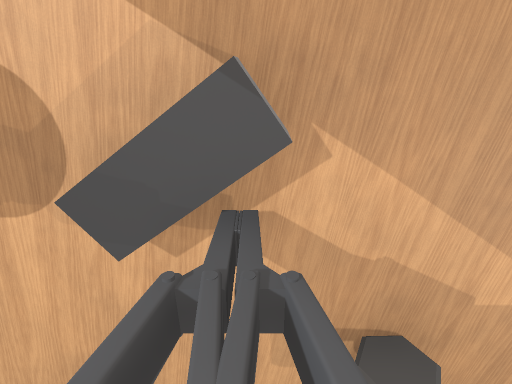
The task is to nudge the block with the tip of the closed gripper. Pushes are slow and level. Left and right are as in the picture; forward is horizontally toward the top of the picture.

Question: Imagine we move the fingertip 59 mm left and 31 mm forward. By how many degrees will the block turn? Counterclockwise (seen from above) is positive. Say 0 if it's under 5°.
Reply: -39

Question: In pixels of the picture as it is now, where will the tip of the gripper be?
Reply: (121, 172)

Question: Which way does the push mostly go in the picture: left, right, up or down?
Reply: left
